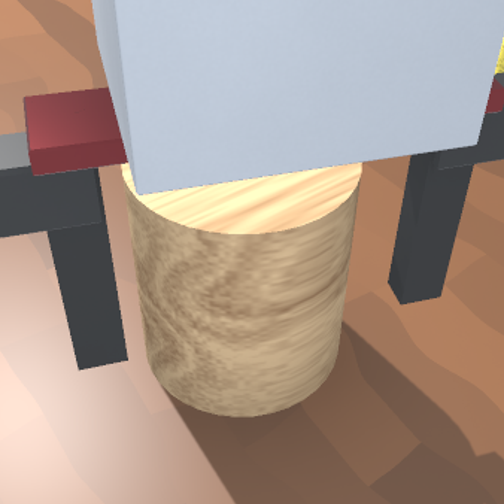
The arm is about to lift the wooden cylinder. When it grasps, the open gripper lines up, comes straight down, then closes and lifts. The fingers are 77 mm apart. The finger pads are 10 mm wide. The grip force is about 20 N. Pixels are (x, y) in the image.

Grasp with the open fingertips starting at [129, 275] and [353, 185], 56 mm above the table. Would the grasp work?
Yes
